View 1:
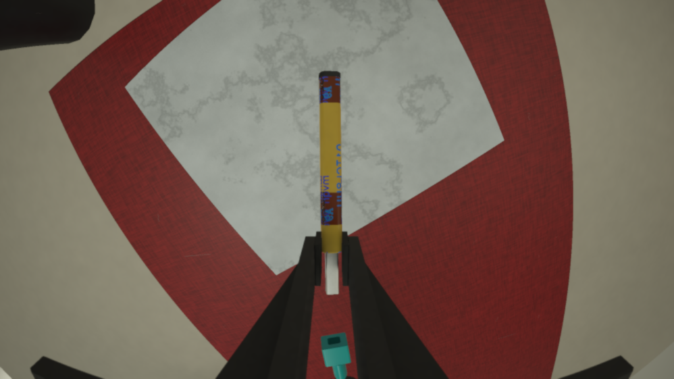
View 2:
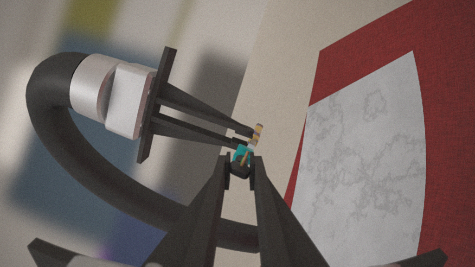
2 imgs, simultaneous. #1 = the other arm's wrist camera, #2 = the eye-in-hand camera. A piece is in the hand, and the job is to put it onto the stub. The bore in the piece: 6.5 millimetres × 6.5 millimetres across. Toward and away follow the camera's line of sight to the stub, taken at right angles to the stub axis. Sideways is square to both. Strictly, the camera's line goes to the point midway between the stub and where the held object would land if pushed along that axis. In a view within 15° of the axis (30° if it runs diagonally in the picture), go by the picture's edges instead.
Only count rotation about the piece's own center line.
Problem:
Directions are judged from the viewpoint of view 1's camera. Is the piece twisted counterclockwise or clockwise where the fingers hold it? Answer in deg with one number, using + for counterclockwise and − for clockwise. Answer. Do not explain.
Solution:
+23
